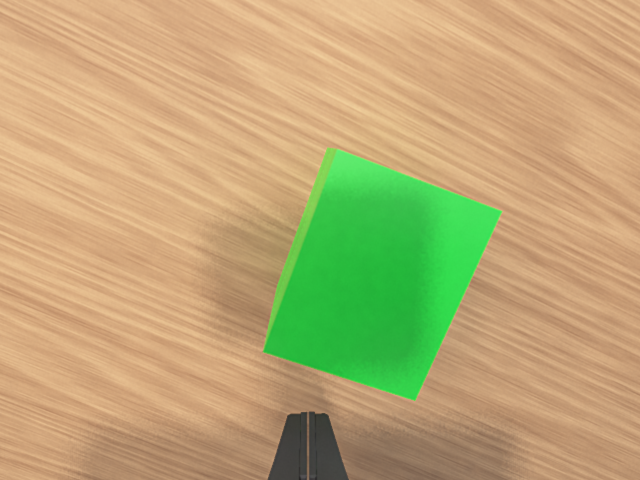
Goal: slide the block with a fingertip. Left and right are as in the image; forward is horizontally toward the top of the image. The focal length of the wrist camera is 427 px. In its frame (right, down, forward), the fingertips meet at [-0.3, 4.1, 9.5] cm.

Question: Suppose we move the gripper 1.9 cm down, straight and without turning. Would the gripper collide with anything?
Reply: No
